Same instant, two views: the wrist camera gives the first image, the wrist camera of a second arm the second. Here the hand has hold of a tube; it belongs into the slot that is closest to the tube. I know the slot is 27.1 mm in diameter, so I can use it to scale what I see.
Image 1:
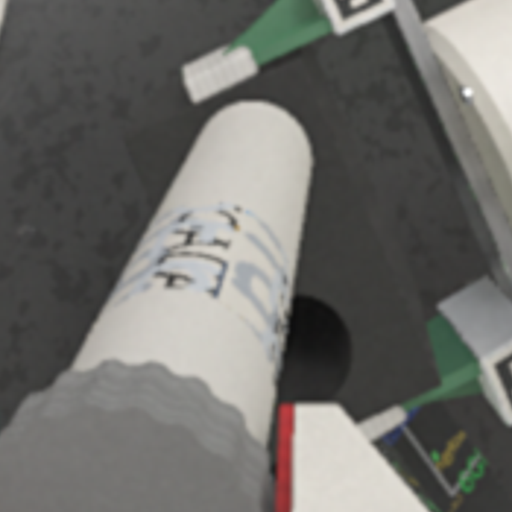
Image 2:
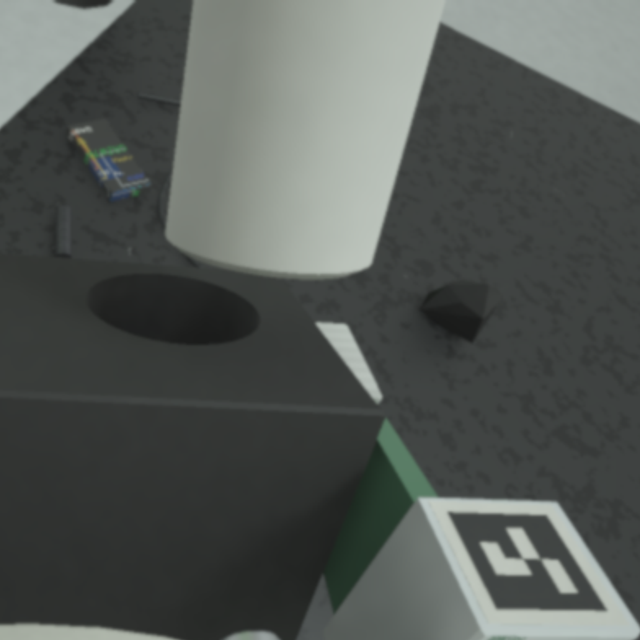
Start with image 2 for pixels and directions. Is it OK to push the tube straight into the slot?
Not yet. Swing the tube's back end 4° to the near side, pivoting on its leading end. Shift the tube 11.3 mm left and 8.5 mm to the far side. Then push it straight in.
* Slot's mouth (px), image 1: (229, 192)
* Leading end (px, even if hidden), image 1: (253, 158)
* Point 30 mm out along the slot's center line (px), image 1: (215, 248)
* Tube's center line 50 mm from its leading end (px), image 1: (214, 271)
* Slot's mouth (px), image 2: (172, 305)
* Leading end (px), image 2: (264, 252)
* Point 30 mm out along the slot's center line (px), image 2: (208, 87)
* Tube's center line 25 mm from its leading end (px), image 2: (309, 27)
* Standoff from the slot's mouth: 12.8 mm
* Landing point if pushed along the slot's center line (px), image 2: (243, 340)
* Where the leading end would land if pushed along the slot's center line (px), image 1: (257, 140)
